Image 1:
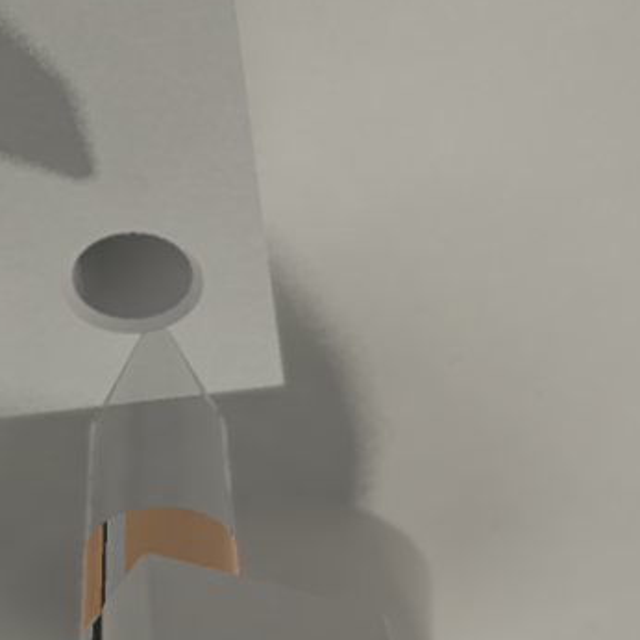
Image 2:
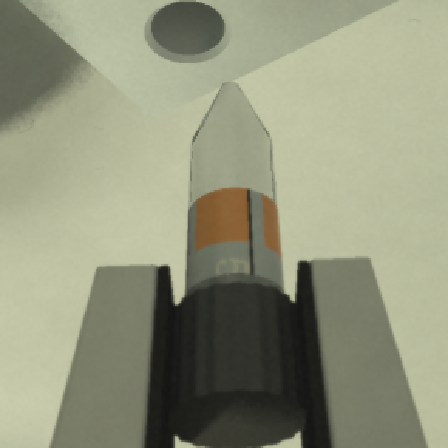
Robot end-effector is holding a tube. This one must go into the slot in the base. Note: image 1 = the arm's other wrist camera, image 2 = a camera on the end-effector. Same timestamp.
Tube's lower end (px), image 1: (156, 337)
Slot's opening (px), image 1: (132, 284)
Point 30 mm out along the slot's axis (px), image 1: (130, 614)
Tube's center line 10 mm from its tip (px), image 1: (158, 447)
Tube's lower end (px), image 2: (230, 88)
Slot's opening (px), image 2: (187, 32)
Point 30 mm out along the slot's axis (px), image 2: (178, 226)
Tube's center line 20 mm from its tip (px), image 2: (233, 232)
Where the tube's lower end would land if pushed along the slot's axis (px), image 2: (229, 28)
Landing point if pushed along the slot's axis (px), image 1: (154, 236)
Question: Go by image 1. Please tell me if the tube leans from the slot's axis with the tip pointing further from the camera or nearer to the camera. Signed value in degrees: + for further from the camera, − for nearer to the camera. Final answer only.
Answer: 0
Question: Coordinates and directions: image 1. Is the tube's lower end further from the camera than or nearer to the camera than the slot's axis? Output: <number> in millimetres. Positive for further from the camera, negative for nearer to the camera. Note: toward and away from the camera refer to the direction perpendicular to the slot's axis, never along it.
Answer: -5.8
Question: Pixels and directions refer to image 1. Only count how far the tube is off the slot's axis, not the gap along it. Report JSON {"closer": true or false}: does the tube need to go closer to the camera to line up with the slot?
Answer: {"closer": false}
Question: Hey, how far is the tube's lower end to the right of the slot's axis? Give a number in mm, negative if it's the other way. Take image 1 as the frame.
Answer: 2.0
